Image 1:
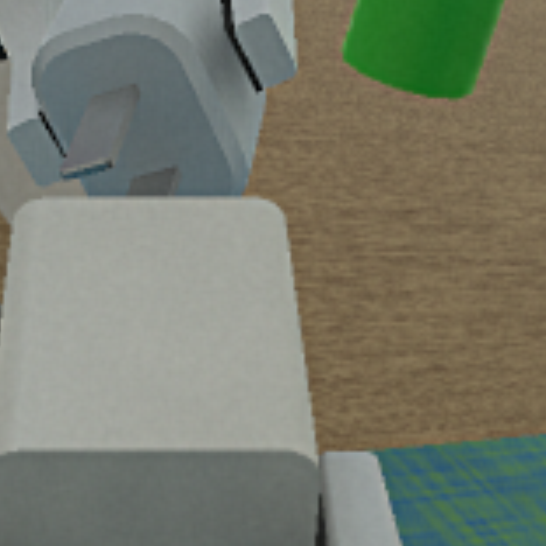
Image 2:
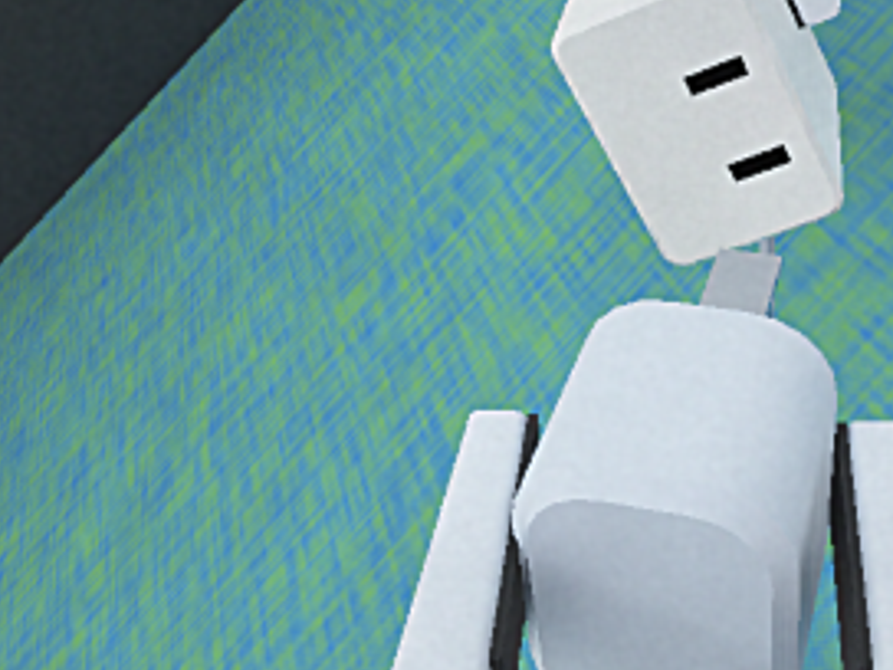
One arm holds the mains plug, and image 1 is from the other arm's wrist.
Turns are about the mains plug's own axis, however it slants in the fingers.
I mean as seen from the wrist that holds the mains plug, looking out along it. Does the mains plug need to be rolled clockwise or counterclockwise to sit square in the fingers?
clockwise
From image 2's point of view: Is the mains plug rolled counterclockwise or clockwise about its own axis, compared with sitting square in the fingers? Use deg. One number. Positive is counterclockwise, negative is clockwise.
+3
